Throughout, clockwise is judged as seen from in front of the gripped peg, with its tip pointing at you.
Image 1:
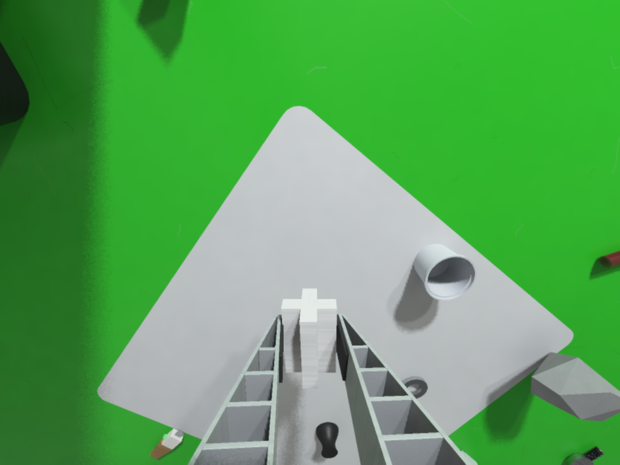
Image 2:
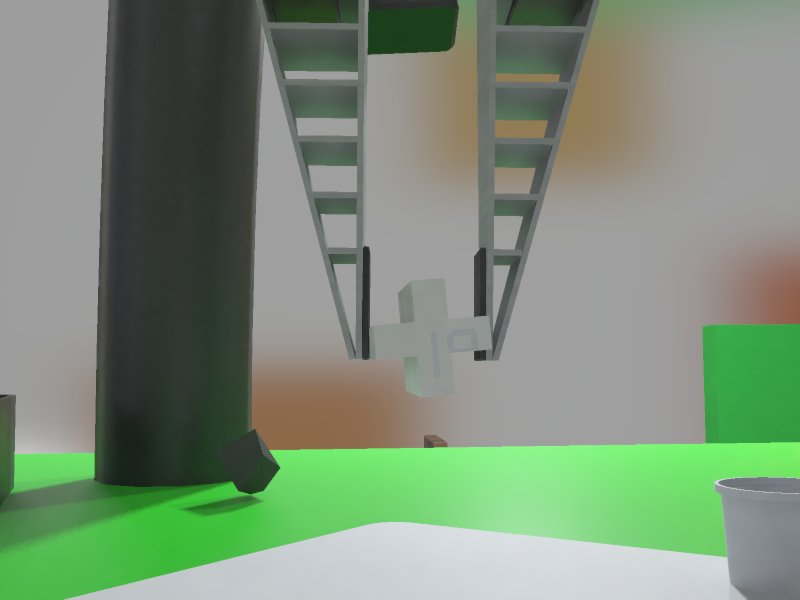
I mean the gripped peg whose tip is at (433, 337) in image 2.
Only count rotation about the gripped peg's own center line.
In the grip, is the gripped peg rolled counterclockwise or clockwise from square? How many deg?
6 degrees counterclockwise
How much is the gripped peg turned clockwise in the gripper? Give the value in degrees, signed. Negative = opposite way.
-6
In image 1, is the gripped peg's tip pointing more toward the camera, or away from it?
Away
